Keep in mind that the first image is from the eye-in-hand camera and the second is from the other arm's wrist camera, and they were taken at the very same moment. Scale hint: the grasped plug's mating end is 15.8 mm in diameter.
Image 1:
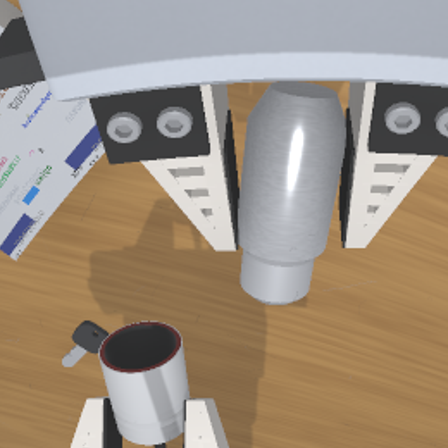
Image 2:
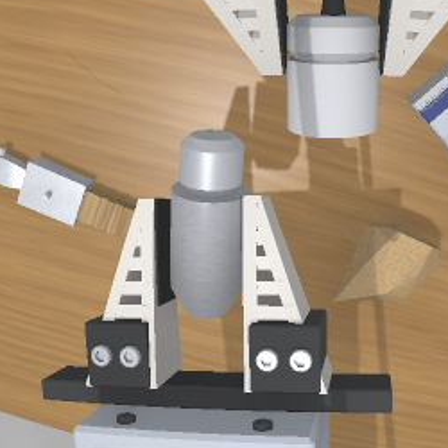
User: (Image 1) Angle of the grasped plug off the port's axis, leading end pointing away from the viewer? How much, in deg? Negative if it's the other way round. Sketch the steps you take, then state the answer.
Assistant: If it were straight, the grasped plug would be seen about 58° from end-on
It's seen about 56° from end-on
Its tail end leans 58 - 56 = 2° toward the viewer, so its leading end points away from the viewer
=> 2

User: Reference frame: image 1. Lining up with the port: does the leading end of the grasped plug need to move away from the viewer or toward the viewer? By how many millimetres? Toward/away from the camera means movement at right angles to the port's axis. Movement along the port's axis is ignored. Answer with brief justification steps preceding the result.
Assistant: Image 1: leading end at [273, 291], port at [140, 345]
Image 2: leading end at [213, 134], port at [332, 126]
Let g be the gap along the axis, d the offset away from image 1's camera, and s the offset to the right in image 1
s ≈ 31.1 mm
In image 1 it looks 6.6 mm out along the axis: 0.81 g + 0.58 d - 0.09 s = 6.6
In image 2 it looks 1.6 mm out along the axis: 0.97 g - 0.24 d - 0.05 s = 1.6
Solving: g = 5.4 mm, d = 8.7 mm
=> toward, 8.7 mm

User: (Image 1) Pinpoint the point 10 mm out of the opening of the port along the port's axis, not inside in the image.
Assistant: [133, 308]

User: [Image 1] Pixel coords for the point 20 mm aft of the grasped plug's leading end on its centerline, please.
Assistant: [284, 214]

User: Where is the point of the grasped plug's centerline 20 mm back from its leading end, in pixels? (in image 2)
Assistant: [209, 211]

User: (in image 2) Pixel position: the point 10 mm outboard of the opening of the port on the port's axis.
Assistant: [332, 171]

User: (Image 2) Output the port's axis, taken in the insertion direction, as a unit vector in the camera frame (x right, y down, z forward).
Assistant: [0.01, -0.87, -0.48]

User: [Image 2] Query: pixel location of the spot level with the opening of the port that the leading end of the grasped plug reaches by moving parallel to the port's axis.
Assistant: [211, 113]

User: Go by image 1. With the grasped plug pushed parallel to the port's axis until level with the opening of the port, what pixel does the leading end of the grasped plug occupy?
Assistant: [273, 310]
